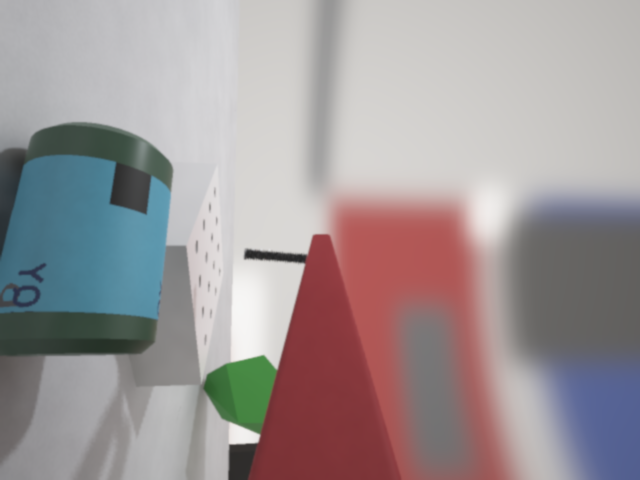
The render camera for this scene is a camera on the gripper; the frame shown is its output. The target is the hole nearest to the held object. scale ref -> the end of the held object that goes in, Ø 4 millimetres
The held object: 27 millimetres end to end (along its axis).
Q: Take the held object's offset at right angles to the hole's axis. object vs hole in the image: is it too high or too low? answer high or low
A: low

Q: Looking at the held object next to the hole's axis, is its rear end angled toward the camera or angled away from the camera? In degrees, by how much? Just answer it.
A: toward, 2°

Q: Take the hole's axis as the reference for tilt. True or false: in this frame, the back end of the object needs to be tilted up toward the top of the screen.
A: True

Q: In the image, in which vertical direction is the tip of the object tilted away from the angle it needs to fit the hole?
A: Up
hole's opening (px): (196, 246)
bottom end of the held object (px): (244, 253)
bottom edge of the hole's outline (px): (196, 253)
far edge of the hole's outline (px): (198, 246)
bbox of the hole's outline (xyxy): [195, 239, 198, 253]
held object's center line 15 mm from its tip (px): (293, 257)
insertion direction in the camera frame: [-0.99, -0.02, -0.14]
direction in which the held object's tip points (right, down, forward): [-0.99, -0.09, -0.10]
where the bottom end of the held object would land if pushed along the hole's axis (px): (195, 253)
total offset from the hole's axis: 3 mm
